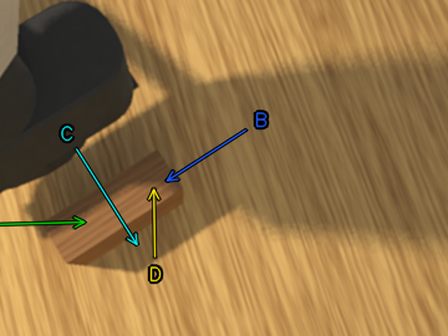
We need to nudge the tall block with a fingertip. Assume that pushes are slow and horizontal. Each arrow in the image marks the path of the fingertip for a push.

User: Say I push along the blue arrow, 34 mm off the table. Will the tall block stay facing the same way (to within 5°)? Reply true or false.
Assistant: true

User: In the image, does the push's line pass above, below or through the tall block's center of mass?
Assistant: Through it
